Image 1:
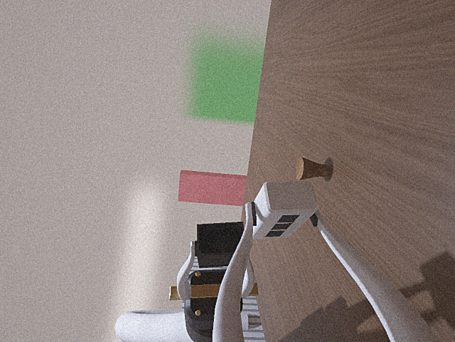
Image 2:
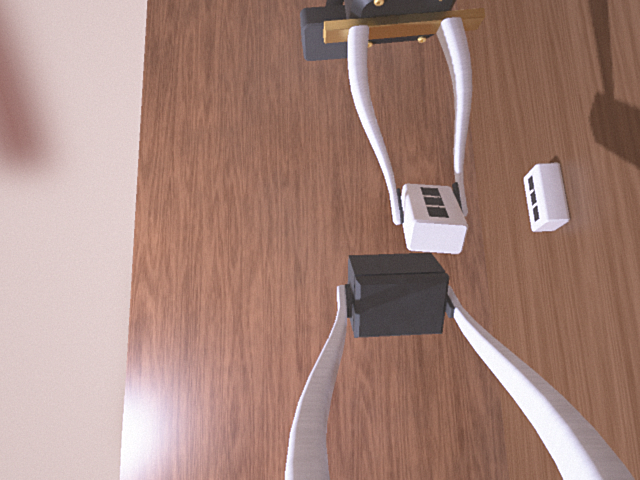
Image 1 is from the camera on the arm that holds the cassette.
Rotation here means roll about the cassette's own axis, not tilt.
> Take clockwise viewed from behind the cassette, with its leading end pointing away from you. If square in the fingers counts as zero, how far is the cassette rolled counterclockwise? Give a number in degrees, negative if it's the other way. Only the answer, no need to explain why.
+6
